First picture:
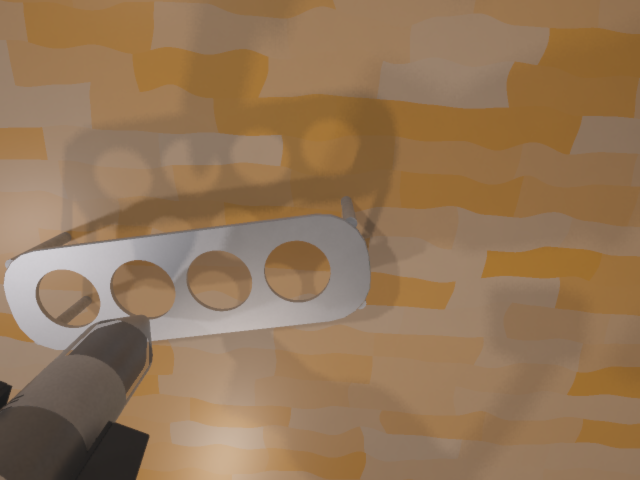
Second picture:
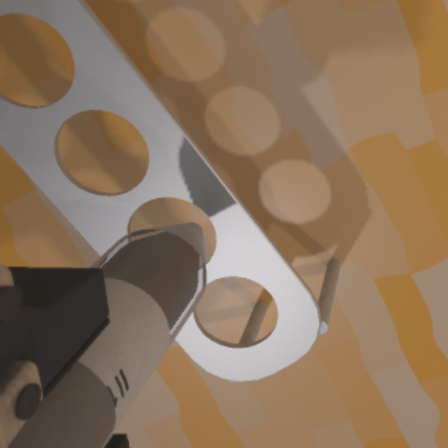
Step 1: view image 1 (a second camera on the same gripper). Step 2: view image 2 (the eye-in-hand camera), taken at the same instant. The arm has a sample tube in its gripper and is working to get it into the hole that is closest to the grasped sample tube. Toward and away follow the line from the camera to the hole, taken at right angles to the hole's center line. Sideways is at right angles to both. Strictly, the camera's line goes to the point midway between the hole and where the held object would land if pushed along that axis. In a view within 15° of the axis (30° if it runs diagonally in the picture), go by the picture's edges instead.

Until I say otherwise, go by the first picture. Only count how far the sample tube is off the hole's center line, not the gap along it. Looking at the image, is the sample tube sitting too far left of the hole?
No
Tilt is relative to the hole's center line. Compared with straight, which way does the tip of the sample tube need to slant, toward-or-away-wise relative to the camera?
Toward the camera
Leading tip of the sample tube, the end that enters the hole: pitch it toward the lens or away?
Toward the lens
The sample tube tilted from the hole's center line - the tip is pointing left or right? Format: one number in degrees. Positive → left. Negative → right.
0
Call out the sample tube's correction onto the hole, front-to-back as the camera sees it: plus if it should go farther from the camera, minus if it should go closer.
-6.5 mm
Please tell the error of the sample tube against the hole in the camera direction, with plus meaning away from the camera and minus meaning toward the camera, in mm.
+6.5 mm
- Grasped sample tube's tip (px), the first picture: (141, 321)
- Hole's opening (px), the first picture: (142, 290)
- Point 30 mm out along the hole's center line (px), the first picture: (104, 329)
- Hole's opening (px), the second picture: (172, 237)
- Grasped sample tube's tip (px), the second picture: (192, 232)
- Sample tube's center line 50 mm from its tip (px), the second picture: (91, 351)
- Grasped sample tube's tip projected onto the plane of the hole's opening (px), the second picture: (200, 221)
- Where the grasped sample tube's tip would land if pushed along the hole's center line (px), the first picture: (148, 313)
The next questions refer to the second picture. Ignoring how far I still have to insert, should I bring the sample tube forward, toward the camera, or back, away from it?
I should bring it back.
